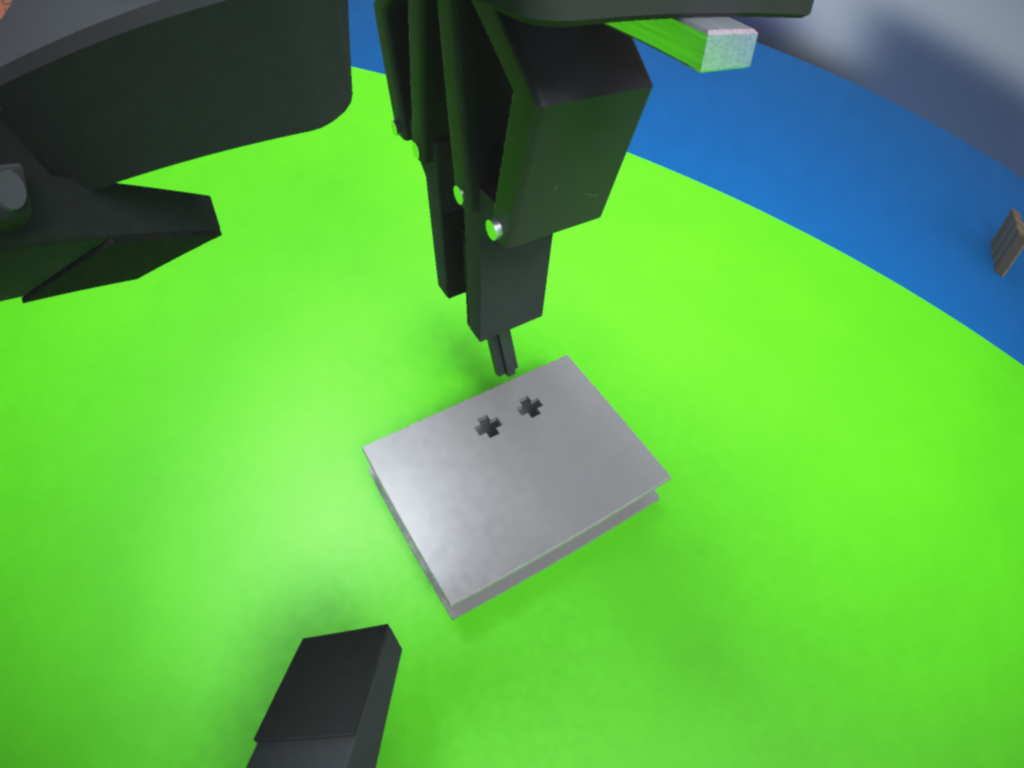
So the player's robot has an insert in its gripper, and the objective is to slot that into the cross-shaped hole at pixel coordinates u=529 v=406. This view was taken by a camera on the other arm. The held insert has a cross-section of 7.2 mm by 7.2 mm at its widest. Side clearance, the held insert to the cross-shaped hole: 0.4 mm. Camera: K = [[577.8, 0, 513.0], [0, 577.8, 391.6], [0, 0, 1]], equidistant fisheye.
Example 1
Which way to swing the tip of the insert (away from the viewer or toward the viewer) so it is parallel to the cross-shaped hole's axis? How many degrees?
13° away
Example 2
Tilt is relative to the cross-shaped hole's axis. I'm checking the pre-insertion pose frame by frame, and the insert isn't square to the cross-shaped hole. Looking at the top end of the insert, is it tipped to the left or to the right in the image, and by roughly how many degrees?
To the left, about 14°
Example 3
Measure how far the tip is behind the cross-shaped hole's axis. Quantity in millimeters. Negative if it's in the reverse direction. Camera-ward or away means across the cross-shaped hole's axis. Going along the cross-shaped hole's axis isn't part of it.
10.5
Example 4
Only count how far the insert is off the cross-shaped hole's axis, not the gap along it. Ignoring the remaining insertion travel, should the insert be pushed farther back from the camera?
No.
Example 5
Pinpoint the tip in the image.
[506, 370]
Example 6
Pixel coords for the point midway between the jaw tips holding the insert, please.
[488, 299]
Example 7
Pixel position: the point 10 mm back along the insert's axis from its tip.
[500, 344]
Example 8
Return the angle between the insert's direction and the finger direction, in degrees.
19
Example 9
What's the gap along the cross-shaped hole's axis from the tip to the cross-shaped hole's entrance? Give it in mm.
3.9 mm
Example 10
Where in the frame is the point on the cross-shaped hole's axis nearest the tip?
[530, 399]
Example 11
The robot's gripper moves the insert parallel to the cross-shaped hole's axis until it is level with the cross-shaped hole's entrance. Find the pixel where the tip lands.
[506, 378]
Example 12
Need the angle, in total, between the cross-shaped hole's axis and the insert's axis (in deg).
20
